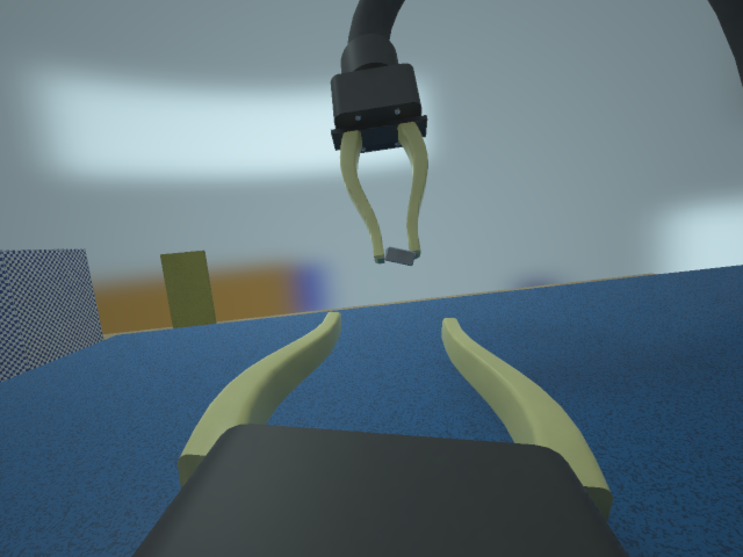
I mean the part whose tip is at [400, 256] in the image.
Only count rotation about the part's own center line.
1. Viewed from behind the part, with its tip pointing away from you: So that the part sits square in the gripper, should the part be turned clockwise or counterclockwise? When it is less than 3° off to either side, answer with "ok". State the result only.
Clockwise
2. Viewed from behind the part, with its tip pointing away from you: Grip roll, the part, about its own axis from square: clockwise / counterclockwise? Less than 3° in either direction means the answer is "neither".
Counterclockwise
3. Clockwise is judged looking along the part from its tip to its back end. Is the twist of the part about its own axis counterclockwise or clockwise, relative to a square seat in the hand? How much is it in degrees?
Clockwise, 20°
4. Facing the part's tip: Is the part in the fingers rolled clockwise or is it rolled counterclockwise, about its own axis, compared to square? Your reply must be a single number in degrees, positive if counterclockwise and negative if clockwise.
-20
